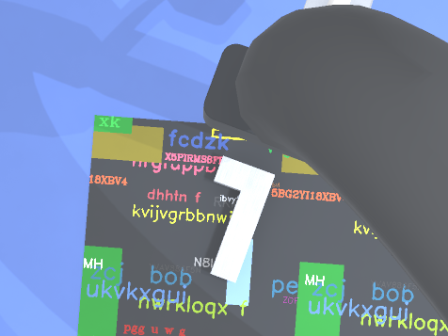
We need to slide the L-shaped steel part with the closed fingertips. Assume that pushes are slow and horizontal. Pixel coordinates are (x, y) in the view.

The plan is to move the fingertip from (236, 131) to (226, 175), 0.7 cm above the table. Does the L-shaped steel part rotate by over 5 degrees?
Yes
